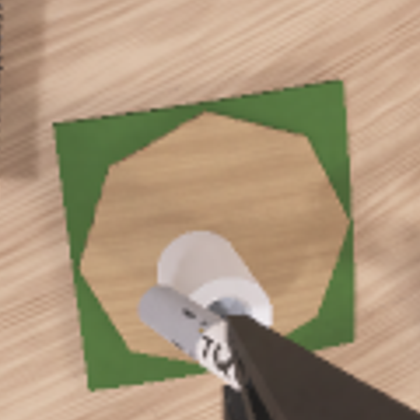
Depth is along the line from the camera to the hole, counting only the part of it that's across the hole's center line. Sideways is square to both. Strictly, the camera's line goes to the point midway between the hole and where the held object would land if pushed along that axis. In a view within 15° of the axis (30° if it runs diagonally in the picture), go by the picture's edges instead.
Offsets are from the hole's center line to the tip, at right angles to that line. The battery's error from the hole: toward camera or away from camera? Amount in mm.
Toward camera, 12.7 mm.
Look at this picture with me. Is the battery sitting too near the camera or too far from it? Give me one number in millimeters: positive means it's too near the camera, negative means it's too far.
+12.7 mm
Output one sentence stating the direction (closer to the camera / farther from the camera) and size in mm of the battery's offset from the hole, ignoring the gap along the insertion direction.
The battery is 12.7 mm closer to the camera.
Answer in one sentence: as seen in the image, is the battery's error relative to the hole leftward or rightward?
Its error is leftward.
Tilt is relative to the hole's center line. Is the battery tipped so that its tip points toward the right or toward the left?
Its tip points toward the left.
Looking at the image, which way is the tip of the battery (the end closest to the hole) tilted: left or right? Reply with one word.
left
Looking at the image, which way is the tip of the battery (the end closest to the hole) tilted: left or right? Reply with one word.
left
